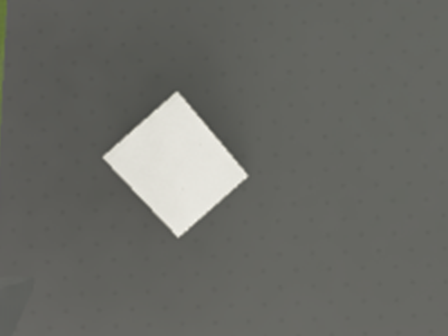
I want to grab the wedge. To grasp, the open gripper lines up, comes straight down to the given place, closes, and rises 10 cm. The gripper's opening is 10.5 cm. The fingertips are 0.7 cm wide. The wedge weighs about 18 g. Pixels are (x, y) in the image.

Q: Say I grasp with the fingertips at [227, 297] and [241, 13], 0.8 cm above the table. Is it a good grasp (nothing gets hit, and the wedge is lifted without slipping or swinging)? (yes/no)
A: no
